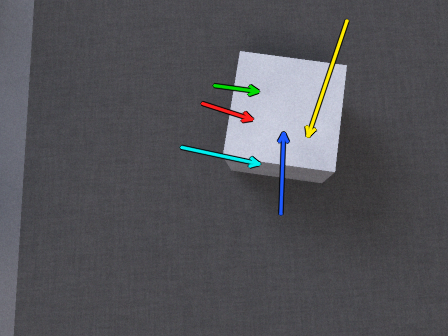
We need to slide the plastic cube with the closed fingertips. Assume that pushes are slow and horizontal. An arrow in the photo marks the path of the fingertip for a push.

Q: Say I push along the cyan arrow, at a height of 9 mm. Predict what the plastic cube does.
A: It slides, and turns counterclockwise by about 25° (seen from above).

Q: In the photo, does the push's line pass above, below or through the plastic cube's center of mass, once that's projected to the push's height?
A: Below it

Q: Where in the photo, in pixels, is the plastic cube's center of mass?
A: (284, 122)
